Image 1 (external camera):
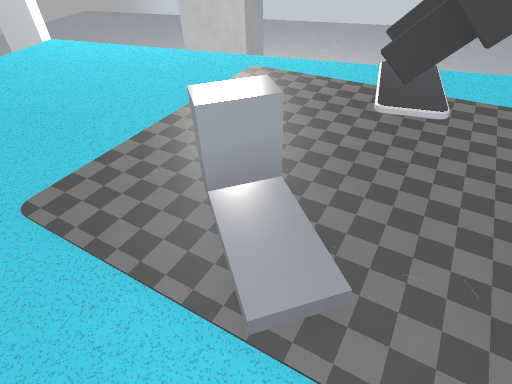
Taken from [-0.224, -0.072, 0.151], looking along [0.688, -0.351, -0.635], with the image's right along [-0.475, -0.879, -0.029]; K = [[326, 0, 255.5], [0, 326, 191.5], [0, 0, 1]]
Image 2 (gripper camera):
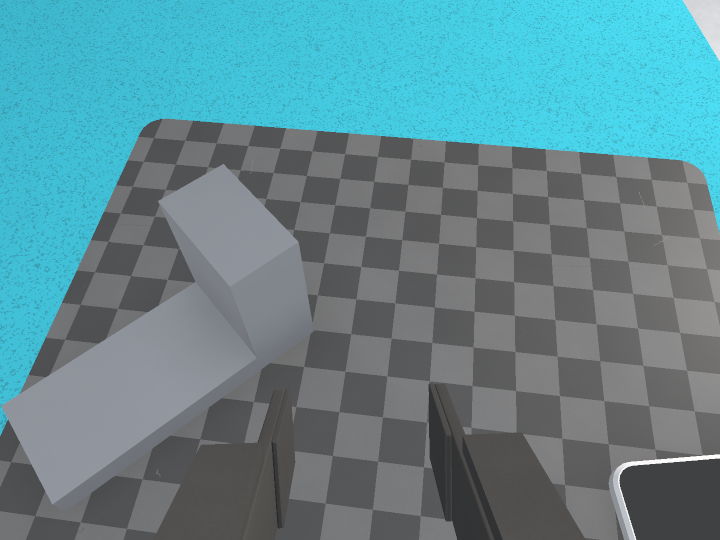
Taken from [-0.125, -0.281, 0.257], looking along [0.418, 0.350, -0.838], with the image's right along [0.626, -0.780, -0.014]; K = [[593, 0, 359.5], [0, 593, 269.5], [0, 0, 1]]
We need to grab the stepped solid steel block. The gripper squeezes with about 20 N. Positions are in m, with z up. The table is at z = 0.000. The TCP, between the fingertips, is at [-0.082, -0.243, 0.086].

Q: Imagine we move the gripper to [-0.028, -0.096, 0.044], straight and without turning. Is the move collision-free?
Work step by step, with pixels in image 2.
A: Path of the gripper's tip: [361, 423] to [191, 178]
Height above the table: 0.086 m to 0.044 m
After 0.073 m, a finger hits the stepped solid steel block at [208, 260].
Answer: No

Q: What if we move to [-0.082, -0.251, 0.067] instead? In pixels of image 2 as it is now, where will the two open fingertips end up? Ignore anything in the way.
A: [316, 459] and [442, 454]

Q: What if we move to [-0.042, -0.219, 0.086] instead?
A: [318, 292] and [437, 288]

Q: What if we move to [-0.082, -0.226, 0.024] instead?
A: [277, 450] and [379, 446]

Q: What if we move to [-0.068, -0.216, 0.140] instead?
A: [224, 242] and [388, 236]

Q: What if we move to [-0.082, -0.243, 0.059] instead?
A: [301, 451] and [422, 447]

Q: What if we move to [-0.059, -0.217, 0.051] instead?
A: [291, 367] and [398, 363]
